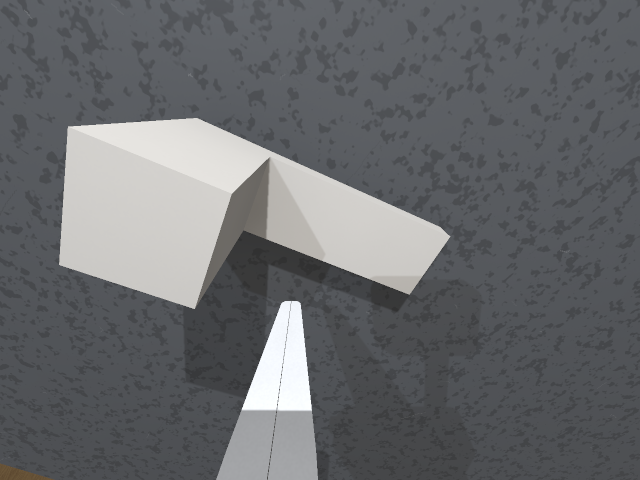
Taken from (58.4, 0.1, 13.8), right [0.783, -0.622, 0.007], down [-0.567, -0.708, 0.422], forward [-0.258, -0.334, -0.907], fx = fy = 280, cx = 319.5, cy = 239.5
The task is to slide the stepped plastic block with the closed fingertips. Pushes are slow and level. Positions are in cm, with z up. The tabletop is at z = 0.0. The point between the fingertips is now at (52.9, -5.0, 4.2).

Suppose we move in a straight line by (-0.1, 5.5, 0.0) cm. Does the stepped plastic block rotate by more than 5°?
Yes

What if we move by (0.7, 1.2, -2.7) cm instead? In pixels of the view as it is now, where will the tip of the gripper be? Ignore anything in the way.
(290, 246)

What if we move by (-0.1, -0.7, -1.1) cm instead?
(300, 299)

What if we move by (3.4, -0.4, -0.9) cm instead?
(360, 254)

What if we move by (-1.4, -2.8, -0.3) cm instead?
(307, 351)

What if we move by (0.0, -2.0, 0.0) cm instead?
(321, 332)
